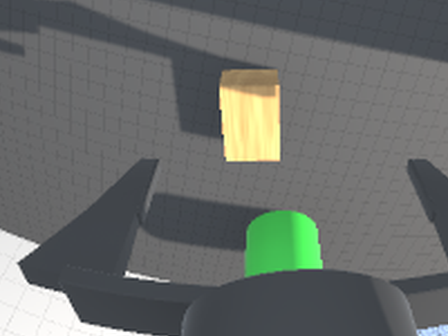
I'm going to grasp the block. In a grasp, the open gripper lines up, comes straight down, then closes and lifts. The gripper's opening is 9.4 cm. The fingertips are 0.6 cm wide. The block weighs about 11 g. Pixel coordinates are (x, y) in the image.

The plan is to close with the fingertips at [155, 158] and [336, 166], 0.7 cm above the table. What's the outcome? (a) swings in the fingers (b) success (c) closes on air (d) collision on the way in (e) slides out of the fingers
c
